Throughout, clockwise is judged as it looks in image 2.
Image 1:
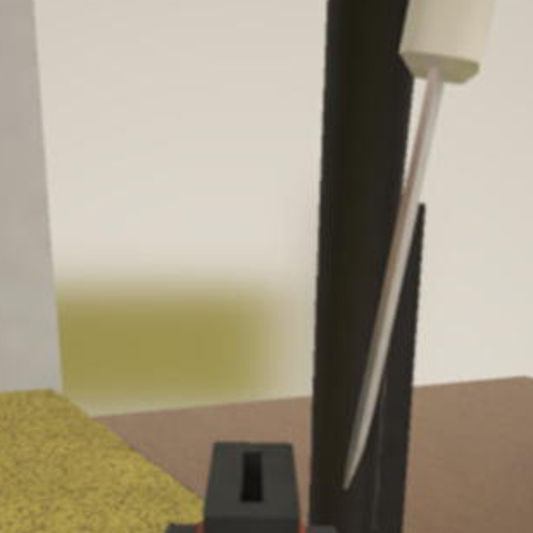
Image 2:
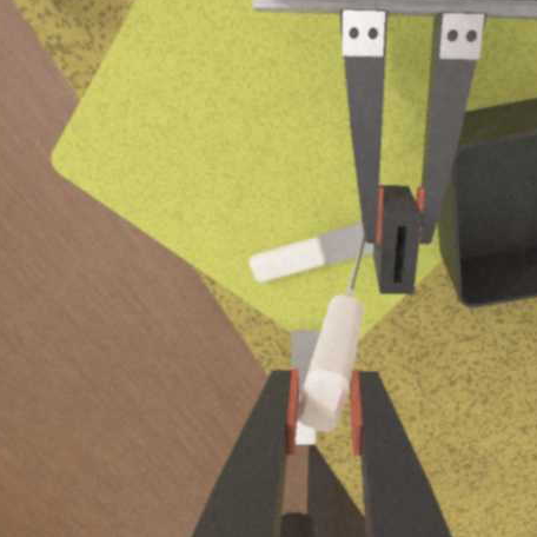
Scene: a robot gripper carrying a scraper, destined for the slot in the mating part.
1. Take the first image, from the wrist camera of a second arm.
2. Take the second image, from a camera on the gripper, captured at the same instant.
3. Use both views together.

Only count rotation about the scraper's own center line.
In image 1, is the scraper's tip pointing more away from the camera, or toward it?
away
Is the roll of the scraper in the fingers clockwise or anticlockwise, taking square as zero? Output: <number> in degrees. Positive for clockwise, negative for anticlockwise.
14
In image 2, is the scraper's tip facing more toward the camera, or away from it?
away
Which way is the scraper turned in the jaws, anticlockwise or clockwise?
clockwise
